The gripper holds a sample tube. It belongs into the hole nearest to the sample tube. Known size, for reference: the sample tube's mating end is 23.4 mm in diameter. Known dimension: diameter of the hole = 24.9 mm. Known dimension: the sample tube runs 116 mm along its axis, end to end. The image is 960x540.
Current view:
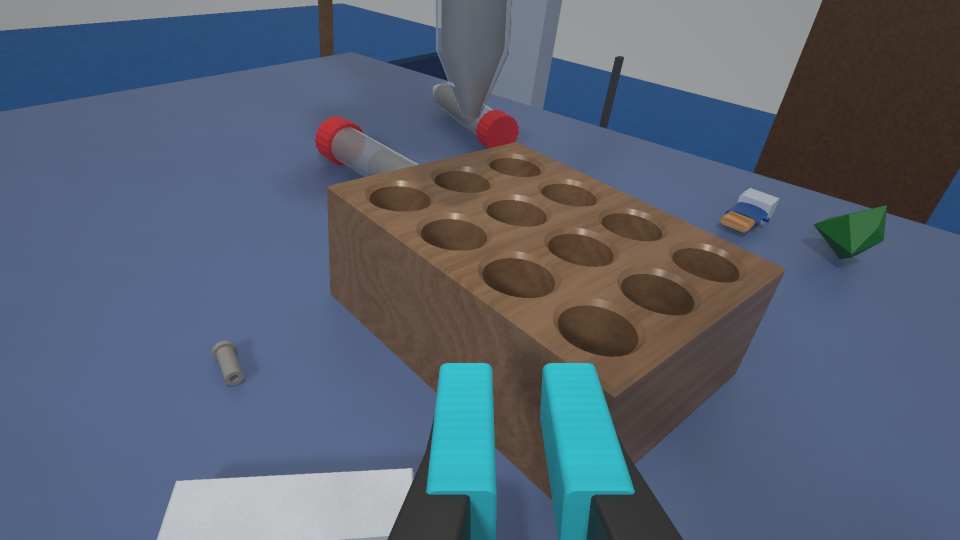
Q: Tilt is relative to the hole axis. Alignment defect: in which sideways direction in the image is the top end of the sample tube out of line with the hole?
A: Left

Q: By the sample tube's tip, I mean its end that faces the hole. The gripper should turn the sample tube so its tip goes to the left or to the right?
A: So the tip goes to the left.

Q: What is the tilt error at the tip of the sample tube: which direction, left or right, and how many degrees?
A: Right, 5°

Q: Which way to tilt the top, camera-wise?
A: Toward the camera.

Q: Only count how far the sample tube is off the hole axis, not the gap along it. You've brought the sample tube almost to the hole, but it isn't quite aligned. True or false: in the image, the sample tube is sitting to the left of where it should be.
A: False

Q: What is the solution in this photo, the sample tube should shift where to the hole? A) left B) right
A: A

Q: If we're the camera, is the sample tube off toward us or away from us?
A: away from us

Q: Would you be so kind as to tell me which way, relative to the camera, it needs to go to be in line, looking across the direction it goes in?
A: Toward the camera
